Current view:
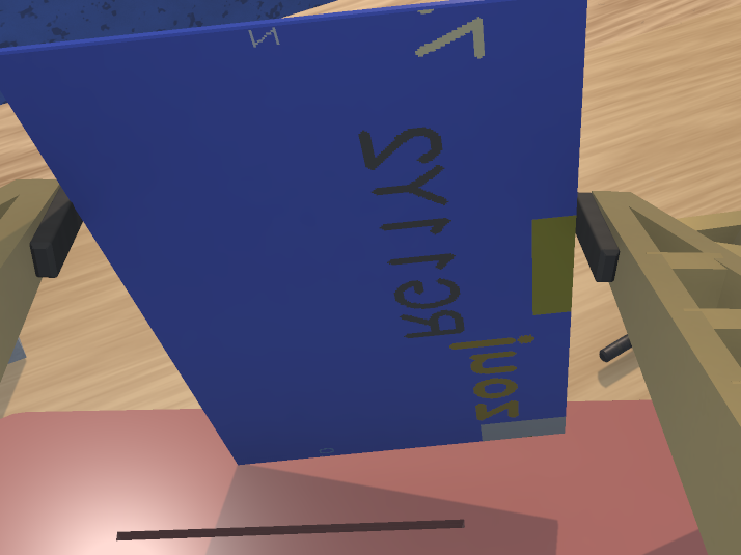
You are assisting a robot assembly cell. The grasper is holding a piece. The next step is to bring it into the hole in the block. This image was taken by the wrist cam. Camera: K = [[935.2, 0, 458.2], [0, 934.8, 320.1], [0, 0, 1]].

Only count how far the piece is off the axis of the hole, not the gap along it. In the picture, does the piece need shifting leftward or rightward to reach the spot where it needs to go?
It needs shifting leftward.
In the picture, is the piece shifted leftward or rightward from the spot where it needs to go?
It's shifted rightward.
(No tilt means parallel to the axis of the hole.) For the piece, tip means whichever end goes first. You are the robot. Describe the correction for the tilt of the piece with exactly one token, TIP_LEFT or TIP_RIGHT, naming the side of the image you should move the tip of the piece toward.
TIP_LEFT
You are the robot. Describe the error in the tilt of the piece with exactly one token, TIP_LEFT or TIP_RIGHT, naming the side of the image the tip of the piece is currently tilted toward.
TIP_RIGHT
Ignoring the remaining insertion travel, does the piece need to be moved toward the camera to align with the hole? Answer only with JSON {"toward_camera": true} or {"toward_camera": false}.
{"toward_camera": true}
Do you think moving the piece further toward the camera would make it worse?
No
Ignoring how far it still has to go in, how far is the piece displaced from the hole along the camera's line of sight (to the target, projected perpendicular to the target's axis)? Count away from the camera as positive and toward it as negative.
+12.3 mm
